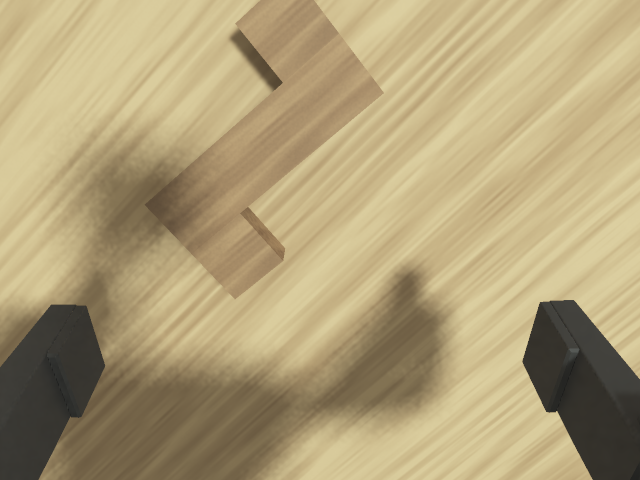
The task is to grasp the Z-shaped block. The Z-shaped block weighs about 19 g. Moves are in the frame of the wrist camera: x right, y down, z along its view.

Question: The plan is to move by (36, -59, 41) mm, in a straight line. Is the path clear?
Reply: No.
